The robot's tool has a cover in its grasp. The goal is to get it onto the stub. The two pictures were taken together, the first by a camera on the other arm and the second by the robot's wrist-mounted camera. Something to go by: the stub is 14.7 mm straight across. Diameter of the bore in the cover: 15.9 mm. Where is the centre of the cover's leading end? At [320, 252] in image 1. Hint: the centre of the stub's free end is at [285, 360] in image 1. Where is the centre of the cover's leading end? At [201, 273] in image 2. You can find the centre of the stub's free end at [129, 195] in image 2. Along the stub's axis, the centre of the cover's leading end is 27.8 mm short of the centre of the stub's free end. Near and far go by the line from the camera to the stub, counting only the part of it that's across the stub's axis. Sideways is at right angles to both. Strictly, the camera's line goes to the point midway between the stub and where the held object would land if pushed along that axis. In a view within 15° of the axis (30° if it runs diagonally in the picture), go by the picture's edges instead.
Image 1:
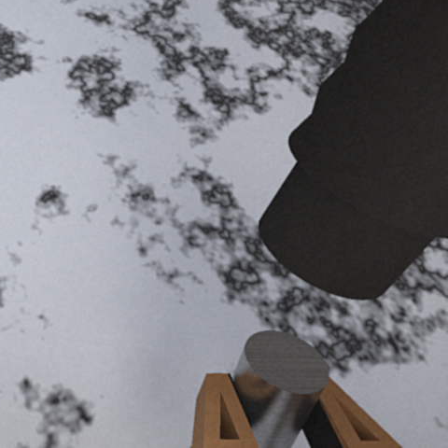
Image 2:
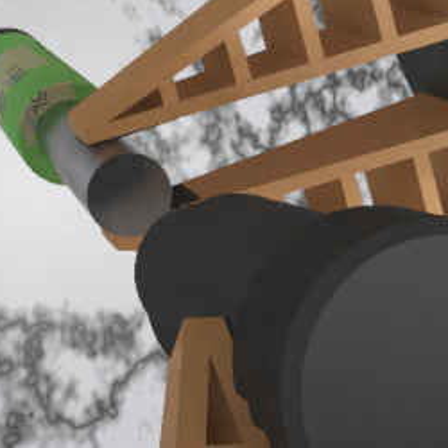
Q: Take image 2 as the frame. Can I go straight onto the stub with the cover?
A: No. Tilt the cover's back end 11° down in the image, pivoting on its leading end. Move the cover 2.8 mm left and 3.3 mm up in the image. Then guide it straight on.
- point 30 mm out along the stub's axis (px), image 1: [345, 234]
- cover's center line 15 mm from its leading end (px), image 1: [378, 176]
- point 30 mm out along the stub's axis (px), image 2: [188, 256]
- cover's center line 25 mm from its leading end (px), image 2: [271, 307]
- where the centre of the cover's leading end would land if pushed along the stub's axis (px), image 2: [145, 213]
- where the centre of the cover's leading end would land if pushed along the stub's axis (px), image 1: [268, 367]
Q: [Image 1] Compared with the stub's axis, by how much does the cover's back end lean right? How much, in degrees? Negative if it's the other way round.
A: 10
